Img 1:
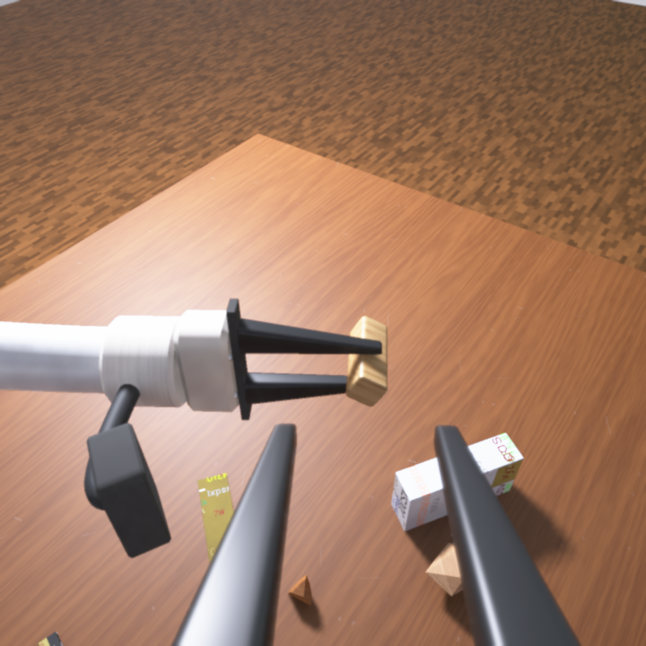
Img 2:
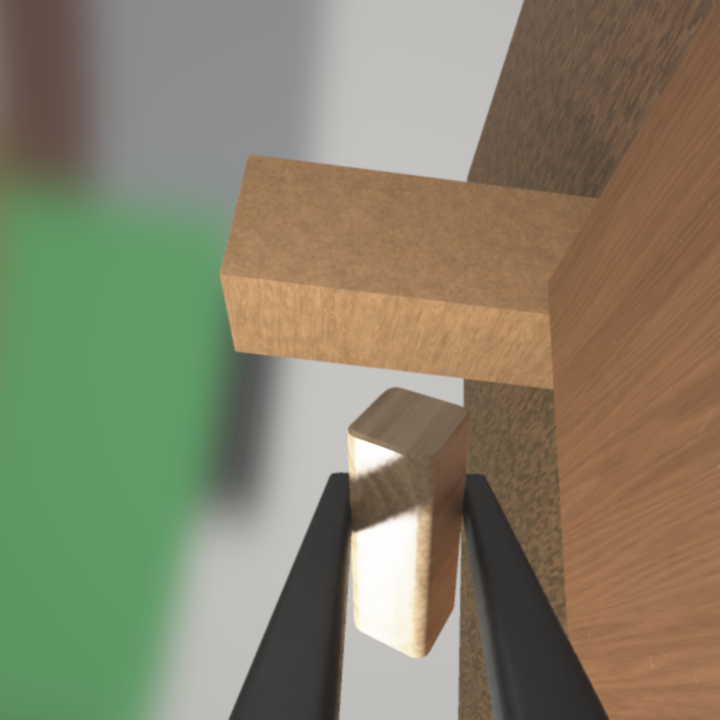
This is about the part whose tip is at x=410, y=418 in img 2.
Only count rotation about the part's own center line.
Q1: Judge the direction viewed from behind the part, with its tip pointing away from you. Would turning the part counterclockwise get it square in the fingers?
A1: No
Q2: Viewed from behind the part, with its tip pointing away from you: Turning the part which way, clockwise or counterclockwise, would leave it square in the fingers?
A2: Clockwise
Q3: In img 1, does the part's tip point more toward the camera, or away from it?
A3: Toward
